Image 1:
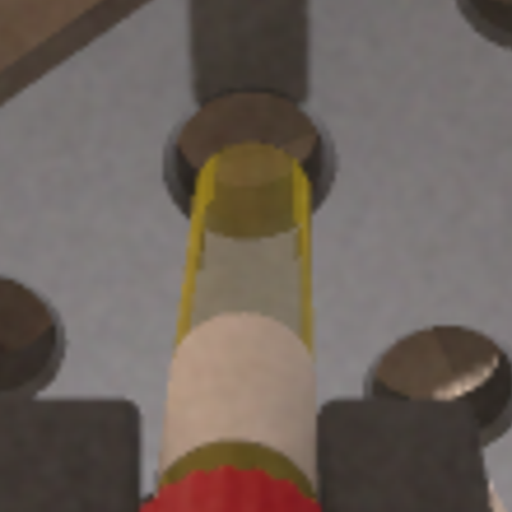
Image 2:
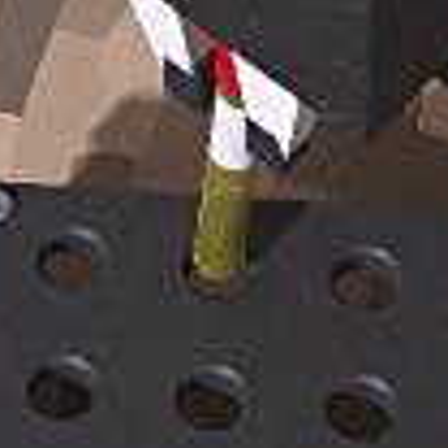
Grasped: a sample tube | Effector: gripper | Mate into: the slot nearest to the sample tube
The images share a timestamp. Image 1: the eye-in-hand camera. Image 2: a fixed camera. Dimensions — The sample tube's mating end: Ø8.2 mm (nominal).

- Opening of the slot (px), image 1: (249, 164)
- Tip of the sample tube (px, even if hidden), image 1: (252, 191)
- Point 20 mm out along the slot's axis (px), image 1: (259, 320)
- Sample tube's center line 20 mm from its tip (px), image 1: (246, 311)
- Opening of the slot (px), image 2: (218, 268)
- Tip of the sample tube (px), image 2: (217, 263)
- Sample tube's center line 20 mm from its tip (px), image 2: (229, 186)
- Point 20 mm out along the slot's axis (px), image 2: (223, 206)
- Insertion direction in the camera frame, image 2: [0.02, 0.55, 0.84]
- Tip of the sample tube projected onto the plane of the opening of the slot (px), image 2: (216, 271)
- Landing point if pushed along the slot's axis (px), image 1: (251, 172)
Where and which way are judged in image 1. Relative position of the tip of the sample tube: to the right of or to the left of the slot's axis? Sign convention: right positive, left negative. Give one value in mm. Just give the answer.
+0.1
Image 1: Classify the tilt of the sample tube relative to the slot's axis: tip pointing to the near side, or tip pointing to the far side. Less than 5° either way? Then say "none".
Far side
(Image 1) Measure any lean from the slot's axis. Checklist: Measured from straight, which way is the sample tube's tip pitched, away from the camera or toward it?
The tip is pitched 8.8° away from the camera.
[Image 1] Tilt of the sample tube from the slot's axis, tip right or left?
Right
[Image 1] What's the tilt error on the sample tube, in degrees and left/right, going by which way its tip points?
2.5° right
